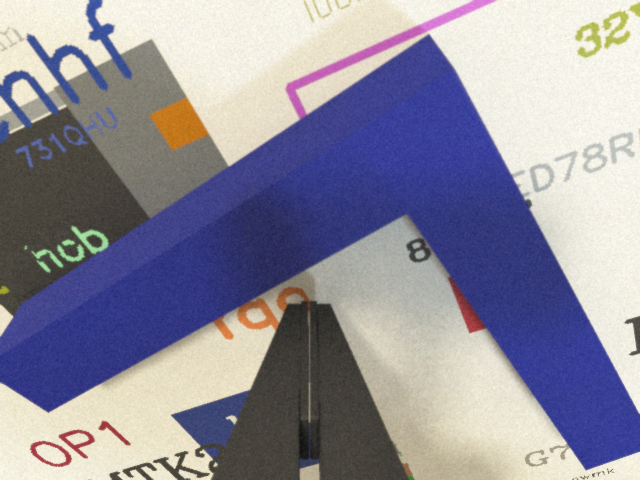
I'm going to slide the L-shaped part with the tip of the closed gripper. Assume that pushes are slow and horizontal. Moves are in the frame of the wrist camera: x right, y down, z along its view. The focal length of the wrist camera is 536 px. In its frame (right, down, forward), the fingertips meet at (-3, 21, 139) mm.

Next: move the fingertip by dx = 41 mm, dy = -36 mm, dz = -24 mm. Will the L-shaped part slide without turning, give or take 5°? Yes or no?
Yes
